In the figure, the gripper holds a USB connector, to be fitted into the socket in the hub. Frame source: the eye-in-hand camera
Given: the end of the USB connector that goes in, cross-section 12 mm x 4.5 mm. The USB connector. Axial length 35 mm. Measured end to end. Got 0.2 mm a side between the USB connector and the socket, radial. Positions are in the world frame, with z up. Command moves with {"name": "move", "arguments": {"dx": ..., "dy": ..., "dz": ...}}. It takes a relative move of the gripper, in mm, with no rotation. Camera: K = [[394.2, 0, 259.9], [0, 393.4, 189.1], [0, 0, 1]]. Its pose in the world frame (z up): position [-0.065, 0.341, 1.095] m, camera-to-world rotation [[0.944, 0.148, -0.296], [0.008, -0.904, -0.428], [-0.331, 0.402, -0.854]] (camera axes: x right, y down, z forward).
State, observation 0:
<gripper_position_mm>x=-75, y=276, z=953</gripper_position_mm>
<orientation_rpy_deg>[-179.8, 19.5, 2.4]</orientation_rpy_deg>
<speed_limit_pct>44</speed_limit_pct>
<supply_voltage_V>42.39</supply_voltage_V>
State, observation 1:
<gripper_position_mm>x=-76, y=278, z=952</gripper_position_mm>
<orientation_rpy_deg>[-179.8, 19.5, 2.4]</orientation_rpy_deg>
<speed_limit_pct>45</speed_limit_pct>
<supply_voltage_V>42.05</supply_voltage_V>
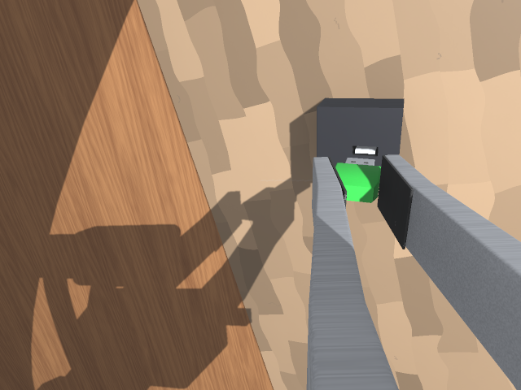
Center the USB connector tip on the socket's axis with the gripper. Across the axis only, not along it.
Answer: {"name": "move", "arguments": {"dx": 0, "dy": -1, "dz": 0}}
